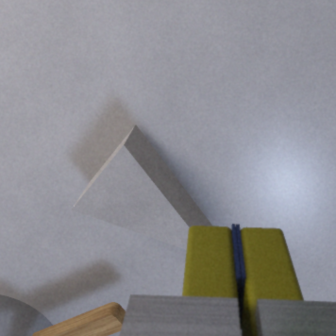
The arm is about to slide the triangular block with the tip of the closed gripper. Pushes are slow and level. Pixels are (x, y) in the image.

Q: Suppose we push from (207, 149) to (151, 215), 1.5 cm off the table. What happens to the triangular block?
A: It slides, and turns clockwise by about 35° (seen from above).
